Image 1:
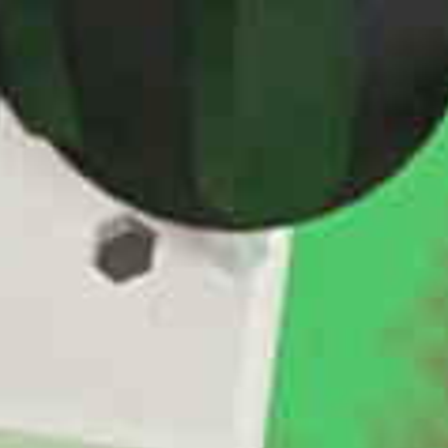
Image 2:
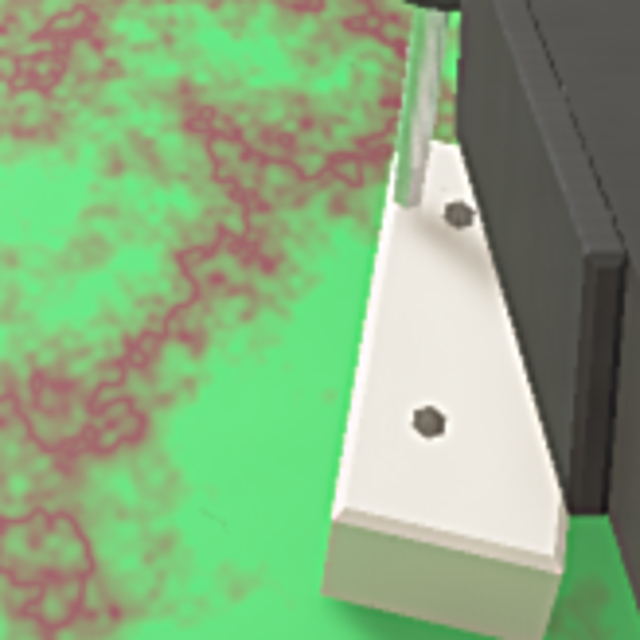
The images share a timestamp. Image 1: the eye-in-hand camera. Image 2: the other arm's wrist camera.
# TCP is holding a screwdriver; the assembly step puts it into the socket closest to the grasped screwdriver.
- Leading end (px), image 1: (237, 242)
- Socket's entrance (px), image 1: (123, 248)
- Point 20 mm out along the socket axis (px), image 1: (104, 167)
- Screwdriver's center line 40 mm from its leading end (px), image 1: (237, 67)
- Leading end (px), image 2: (406, 196)
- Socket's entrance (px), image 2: (459, 214)
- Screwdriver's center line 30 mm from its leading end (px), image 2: (425, 59)
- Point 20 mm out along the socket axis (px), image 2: (476, 128)
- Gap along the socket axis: 3 mm
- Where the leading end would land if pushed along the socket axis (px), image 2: (404, 208)
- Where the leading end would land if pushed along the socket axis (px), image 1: (238, 252)
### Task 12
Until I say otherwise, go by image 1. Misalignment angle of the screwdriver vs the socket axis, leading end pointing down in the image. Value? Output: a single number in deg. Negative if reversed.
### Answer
-1
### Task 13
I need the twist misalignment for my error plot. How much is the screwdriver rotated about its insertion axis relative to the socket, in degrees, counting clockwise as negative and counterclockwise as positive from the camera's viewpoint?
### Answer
8°
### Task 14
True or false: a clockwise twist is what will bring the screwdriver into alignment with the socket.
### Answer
True
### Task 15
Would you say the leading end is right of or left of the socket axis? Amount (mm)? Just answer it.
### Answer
Right, 7 mm
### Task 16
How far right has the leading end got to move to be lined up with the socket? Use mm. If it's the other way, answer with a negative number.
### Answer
-7
